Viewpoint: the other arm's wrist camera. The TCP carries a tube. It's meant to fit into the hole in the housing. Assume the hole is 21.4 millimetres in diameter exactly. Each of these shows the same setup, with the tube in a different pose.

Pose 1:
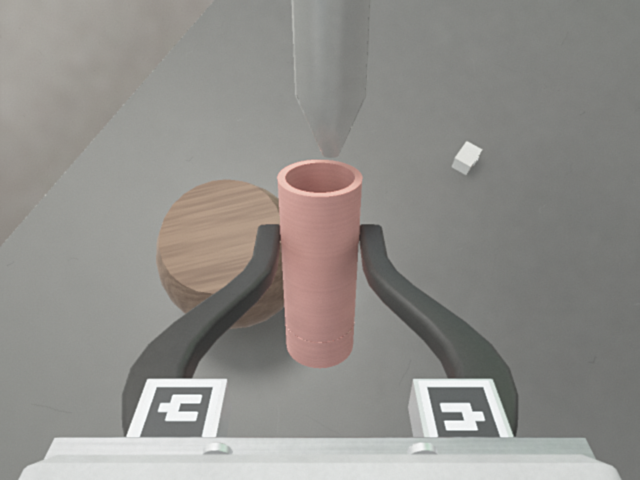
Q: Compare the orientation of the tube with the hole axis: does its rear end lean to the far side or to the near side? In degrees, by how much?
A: 0 degrees

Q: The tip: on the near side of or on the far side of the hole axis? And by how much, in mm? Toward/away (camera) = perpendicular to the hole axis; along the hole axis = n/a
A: 4.2 mm to the far side
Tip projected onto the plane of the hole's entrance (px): [330, 171]

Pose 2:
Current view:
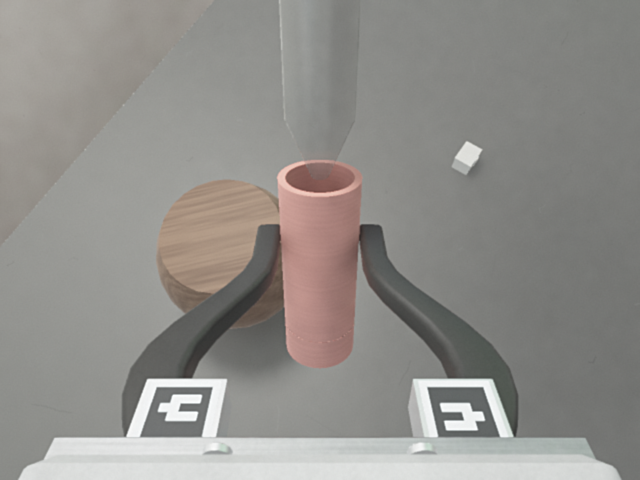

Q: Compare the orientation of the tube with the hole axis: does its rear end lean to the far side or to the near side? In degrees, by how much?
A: 0 degrees

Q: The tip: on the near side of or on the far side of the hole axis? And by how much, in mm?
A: 0.0 mm
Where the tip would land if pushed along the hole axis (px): [319, 176]

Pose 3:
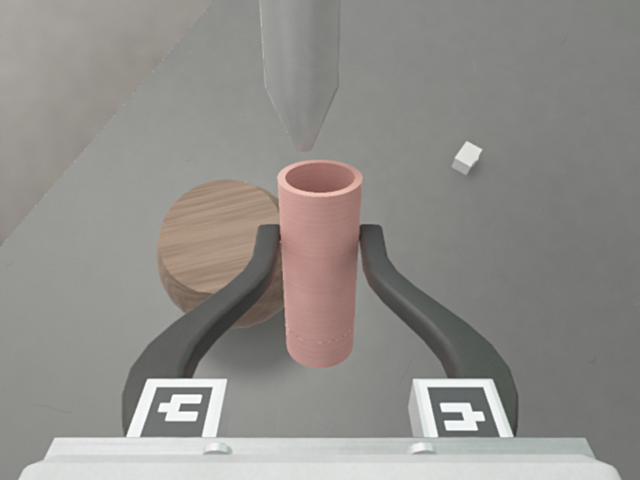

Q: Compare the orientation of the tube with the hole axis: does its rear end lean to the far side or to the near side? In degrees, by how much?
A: 0 degrees

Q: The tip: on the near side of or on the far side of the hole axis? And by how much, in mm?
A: 1.1 mm to the far side
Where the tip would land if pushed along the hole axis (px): [303, 175]

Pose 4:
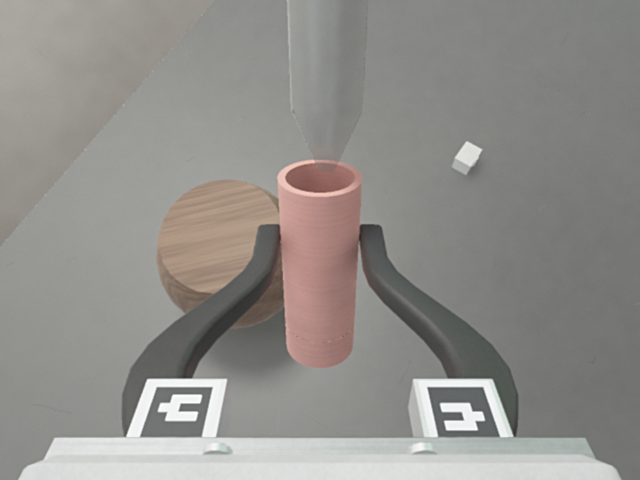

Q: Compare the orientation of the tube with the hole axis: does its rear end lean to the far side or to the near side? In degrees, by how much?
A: 0 degrees

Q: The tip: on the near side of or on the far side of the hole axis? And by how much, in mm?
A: 0.2 mm to the far side
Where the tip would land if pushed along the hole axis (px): [326, 176]
